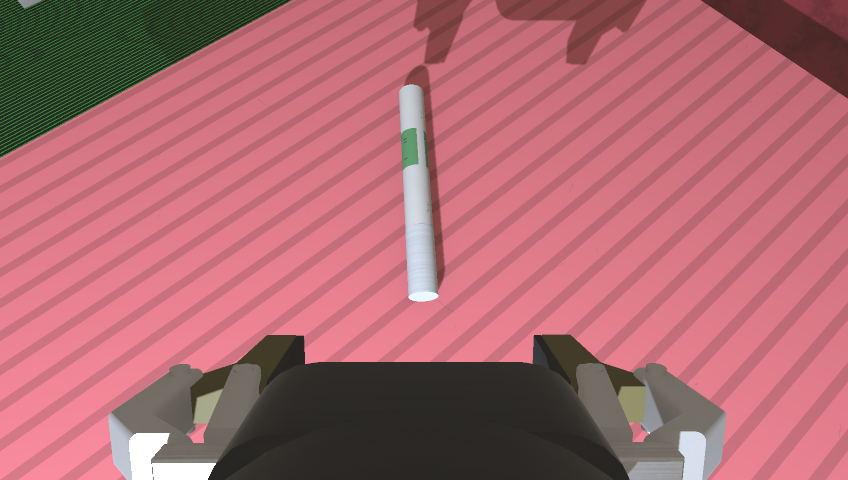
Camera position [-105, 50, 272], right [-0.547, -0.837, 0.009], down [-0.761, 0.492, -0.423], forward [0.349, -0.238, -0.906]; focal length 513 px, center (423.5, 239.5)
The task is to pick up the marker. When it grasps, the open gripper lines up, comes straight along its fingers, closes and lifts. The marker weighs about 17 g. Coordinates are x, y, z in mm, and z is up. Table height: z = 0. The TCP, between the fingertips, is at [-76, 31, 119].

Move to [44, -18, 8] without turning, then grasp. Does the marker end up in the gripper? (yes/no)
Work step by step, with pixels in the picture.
Open fingertips: [321, 180] and [435, 180]
Their height above the table: 8 mm
Way in: clear.
The fingers overlap it by 13 mm from their tips.
Width at the pads: 15 mm
Once gripped, the pads press on it head-on.
Weight: about 17 g
Center of mass: [416, 185]
The pads can hold that.
Answer: yes

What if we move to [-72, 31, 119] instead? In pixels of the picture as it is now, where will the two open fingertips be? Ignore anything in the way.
[299, 338] and [525, 338]

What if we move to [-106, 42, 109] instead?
[325, 465] and [558, 465]

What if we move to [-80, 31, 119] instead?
[311, 361] and [542, 361]

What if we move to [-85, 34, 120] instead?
[310, 381] and [545, 381]
